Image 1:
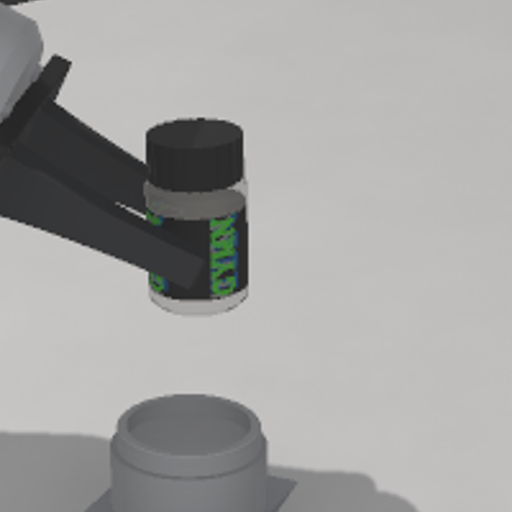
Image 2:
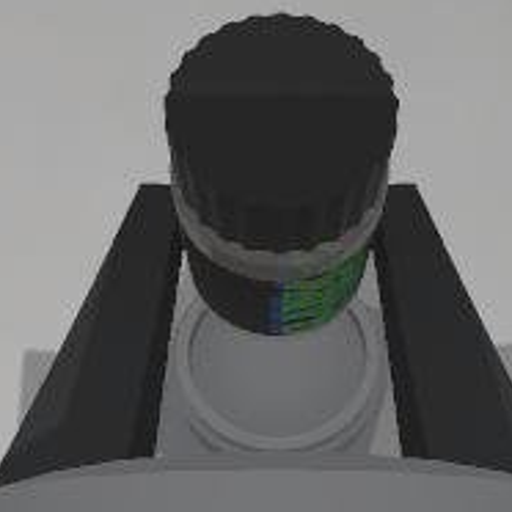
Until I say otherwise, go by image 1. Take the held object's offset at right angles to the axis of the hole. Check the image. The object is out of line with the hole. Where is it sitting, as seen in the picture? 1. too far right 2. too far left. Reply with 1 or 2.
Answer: 1
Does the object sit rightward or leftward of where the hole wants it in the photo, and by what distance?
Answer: Rightward, 3 mm
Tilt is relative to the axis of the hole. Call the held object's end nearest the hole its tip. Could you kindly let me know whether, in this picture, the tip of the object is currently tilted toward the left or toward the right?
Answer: The tip is tilted toward the right.
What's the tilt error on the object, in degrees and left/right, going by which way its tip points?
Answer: 1.6° right
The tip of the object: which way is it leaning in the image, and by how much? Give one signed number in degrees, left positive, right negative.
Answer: -1.6°
